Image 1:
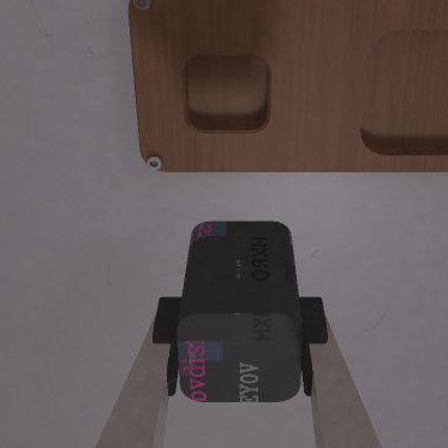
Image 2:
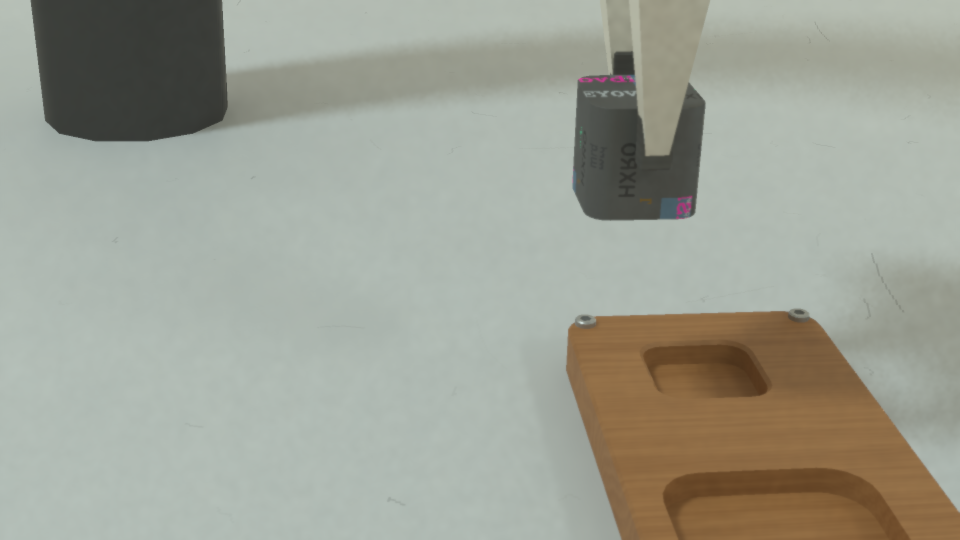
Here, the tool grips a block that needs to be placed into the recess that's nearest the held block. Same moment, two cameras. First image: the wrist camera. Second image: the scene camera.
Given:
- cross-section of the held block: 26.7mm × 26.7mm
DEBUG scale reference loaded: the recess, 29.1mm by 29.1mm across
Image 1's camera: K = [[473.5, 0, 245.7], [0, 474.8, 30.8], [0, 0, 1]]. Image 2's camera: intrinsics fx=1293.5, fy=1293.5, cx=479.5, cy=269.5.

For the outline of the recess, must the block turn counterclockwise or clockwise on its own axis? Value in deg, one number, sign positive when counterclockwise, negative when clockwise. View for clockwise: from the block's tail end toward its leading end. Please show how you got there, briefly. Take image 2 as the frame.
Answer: Across its leading end, its midline runs from (577, 200) to (686, 198)
Matched to the recess, that would run from (577, 200) to (686, 198)
So it's rolled about 0°
Answer: 0

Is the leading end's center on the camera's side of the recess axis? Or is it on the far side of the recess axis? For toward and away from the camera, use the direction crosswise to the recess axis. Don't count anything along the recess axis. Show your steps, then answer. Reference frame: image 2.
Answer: Image 2: leading end at (632, 199), recess at (704, 368)
Image 1: leading end at (241, 261), recess at (227, 95)
Let g be the gap along the axis, d the offset away from image 2's camera, and s the offset to the right in image 2
s ≈ -21.6 mm
In image 2 it looks 38.6 mm out along the axis: 0.88 g + 0.47 d + 0.02 s = 38.6
In image 1 it looks 7.6 mm across the axis (right is positive): -0.98 d + 0.18 s = 7.6
Solving: g = 50.6 mm, d = -11.7 mm
Answer: Camera's side
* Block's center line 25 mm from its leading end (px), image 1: (240, 350)
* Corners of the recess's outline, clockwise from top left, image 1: (184, 57), (268, 57), (267, 131), (187, 131)
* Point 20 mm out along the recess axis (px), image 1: (224, 124)
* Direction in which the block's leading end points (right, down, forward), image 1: [0.00, -0.33, 0.94]
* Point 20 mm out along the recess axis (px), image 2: (711, 299)
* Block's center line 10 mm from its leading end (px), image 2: (635, 160)
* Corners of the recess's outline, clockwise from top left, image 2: (638, 343), (742, 340), (774, 393), (662, 397)
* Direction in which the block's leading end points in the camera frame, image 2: [-0.02, 0.91, 0.42]
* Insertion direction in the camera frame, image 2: [-0.02, 0.91, 0.42]
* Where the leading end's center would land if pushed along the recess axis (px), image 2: (619, 381)
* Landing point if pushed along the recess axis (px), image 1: (242, 153)

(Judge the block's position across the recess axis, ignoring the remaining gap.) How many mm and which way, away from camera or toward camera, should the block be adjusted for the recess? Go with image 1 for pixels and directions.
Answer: 23.7 mm toward the camera.
